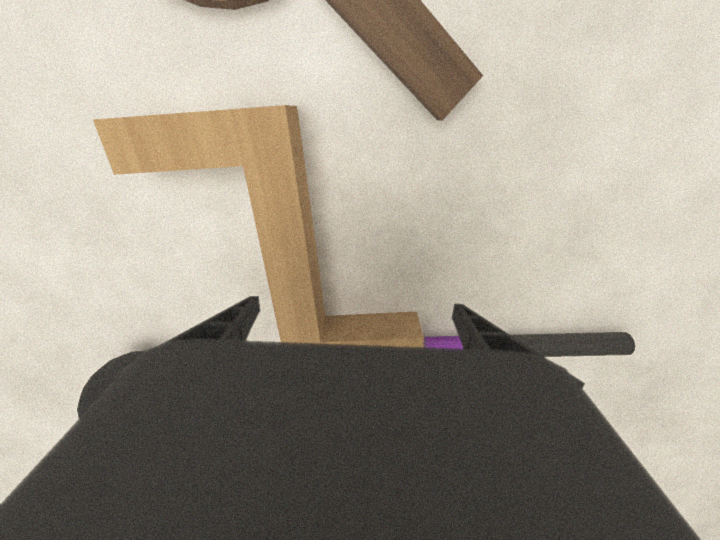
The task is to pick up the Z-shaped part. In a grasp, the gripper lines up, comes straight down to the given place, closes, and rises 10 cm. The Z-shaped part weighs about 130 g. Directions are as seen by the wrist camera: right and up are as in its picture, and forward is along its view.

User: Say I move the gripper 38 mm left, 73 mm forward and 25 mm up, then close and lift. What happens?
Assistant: It's held firmly, and lifts cleanly.

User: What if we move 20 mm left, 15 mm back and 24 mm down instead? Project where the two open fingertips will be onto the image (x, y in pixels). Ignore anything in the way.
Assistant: (185, 379) and (405, 388)

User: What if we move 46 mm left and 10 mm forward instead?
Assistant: (155, 300) and (333, 307)

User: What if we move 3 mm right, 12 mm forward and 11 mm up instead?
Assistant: (276, 273) and (452, 280)
